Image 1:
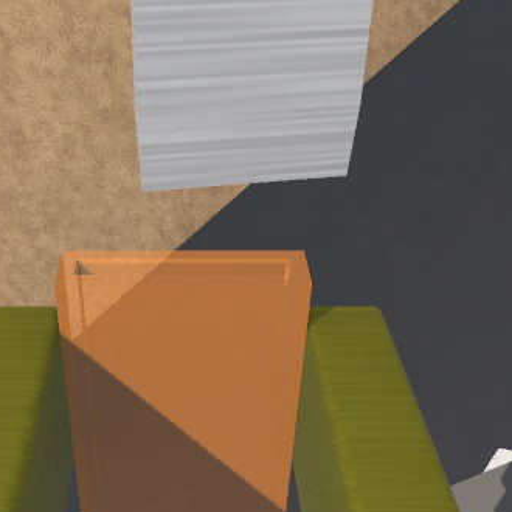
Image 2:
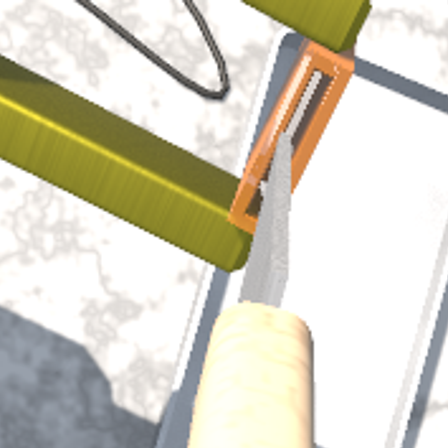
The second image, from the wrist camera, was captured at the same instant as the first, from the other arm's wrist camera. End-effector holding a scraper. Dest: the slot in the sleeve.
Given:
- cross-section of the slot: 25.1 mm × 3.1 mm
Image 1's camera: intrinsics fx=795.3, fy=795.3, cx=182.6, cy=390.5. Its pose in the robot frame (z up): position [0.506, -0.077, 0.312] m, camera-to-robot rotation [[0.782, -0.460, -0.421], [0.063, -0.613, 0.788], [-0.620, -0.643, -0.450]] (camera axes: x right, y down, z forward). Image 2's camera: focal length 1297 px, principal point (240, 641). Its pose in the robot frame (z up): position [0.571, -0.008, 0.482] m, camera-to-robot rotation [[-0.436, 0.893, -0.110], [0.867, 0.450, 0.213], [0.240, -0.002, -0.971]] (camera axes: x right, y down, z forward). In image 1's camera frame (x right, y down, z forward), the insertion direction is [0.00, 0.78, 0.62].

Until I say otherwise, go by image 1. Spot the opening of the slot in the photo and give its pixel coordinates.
(183, 266)
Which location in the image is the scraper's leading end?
(245, 181)
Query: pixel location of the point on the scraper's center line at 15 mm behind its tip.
(252, 38)
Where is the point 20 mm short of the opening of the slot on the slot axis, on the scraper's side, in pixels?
(183, 97)
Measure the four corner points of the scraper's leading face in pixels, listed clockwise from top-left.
(141, 188), (342, 172), (346, 175), (143, 191)
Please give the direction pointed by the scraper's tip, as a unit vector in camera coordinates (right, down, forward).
[0.00, 0.82, 0.57]
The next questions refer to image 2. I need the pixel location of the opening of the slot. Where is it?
(287, 149)
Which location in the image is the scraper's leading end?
(265, 207)
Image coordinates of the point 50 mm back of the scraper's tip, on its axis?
(256, 324)
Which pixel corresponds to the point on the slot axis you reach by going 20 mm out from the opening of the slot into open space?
(279, 181)
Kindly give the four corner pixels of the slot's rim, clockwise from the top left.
(315, 70), (332, 80), (262, 223), (245, 214)
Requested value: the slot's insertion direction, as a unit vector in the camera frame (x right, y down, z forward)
[0.09, -0.55, 0.83]
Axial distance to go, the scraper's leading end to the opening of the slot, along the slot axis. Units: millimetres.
11 mm
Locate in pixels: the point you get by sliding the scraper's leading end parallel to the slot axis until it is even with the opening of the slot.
(270, 189)
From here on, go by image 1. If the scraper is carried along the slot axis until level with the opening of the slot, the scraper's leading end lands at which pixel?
(241, 265)
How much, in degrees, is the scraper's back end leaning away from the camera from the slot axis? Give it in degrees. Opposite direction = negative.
3.3
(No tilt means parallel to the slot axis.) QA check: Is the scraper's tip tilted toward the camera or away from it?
The tip is tilted 3.3° toward the camera.
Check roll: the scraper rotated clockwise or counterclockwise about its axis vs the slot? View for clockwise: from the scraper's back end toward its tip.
Counterclockwise
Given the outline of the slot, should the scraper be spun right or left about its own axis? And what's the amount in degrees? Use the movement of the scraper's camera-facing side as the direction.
Left, 12.0 deg
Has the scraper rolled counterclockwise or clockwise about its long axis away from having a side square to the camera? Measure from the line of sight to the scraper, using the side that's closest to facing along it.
Counterclockwise
